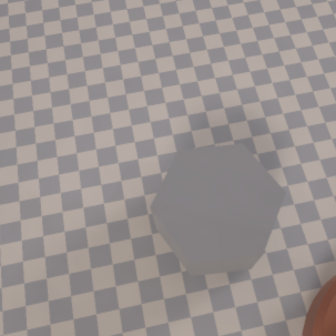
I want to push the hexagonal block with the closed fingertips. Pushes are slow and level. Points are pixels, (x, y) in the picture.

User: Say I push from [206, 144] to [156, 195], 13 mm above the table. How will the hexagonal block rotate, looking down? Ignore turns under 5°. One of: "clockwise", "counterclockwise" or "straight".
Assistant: counterclockwise
